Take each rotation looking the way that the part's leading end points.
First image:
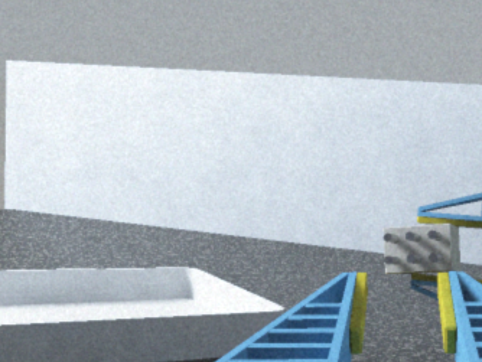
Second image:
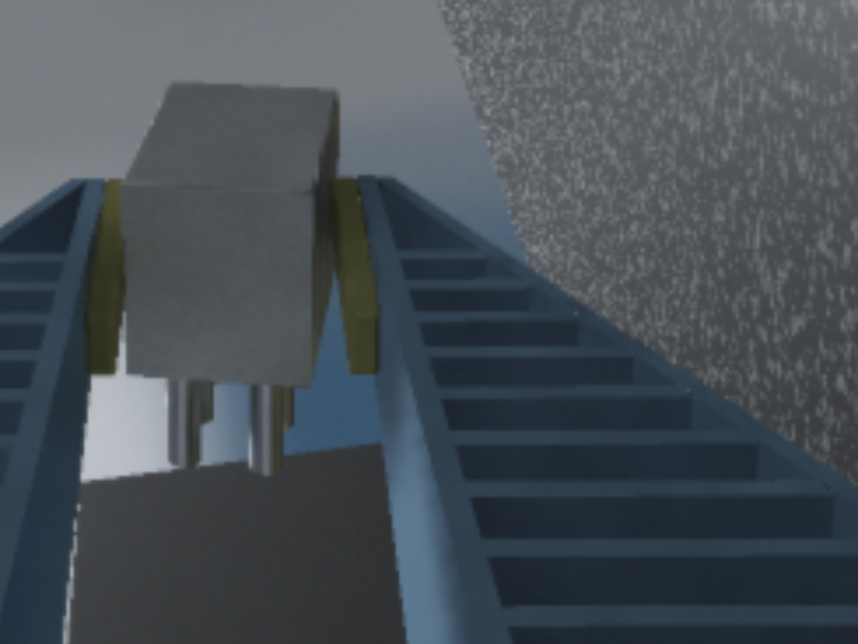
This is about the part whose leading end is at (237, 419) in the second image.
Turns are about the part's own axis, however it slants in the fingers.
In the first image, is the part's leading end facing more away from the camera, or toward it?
Toward
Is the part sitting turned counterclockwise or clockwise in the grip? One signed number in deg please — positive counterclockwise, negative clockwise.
-8
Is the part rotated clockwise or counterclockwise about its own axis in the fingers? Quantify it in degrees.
Clockwise, 8°
